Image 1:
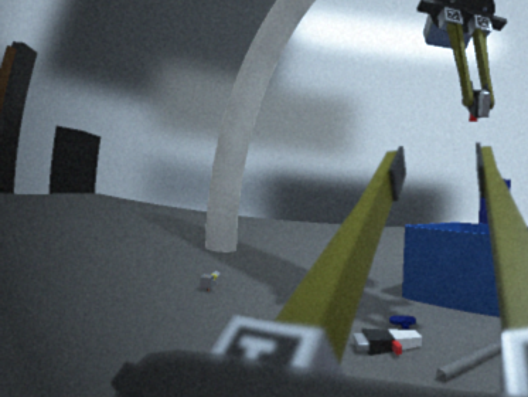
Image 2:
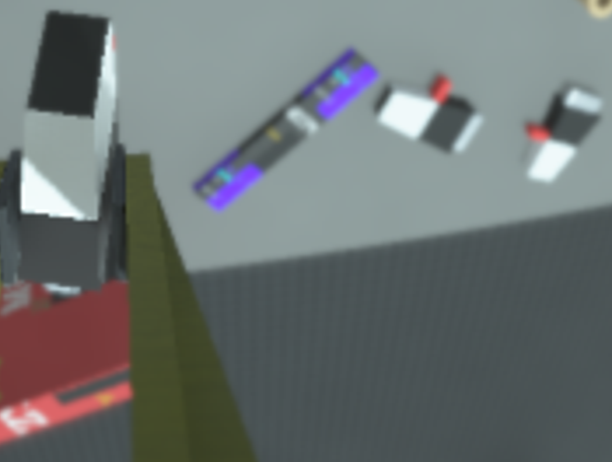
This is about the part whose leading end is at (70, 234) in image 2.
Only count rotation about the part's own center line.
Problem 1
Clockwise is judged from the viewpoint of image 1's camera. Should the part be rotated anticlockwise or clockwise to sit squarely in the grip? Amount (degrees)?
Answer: clockwise, 9°

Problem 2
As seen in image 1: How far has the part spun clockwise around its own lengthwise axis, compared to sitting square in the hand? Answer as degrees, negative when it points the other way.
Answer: -9

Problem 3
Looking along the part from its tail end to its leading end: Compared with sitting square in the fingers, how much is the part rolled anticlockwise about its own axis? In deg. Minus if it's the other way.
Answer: -9

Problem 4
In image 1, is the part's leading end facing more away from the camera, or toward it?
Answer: toward
